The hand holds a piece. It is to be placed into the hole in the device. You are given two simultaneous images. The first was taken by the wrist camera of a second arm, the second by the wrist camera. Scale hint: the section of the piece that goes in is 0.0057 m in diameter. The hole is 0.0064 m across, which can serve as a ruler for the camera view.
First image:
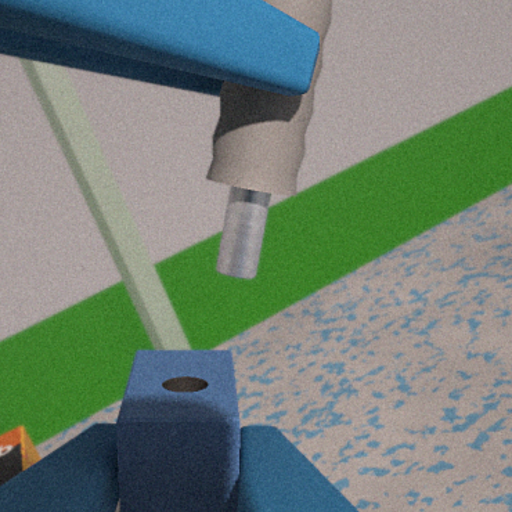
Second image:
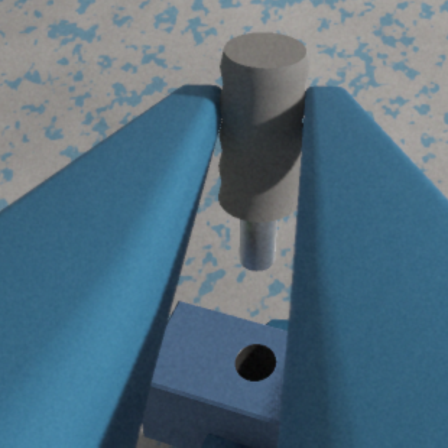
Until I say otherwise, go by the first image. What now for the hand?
Swing the piece's rear end 9.6° left, pivoting on its leading end. Shift the piece 7 mm left and 2 mm closer to the camera. Then push it straight in.
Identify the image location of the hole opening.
(185, 384)
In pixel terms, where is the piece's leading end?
(235, 273)
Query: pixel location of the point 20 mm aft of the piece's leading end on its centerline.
(262, 125)
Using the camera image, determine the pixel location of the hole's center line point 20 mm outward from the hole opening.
(183, 244)
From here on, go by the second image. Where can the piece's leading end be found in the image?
(257, 259)
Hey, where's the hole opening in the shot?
(255, 362)
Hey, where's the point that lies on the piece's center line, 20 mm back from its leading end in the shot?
(261, 151)
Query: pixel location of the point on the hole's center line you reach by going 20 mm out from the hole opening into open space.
(254, 279)
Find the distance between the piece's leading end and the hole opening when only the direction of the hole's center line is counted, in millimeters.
16
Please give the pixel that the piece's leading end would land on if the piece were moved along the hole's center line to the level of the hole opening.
(258, 321)
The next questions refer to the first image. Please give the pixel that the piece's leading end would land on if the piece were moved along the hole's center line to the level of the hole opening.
(234, 378)
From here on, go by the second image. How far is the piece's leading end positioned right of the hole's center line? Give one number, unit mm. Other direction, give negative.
0
